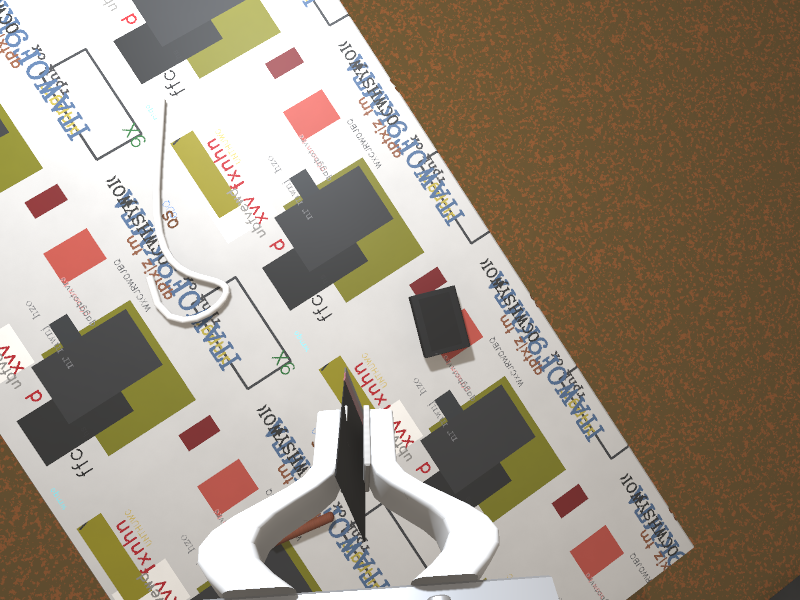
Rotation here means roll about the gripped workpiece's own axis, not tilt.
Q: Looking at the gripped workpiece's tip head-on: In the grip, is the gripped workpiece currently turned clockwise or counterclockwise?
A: Clockwise
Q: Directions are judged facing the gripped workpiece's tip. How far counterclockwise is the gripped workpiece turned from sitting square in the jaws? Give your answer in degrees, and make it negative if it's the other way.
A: -20
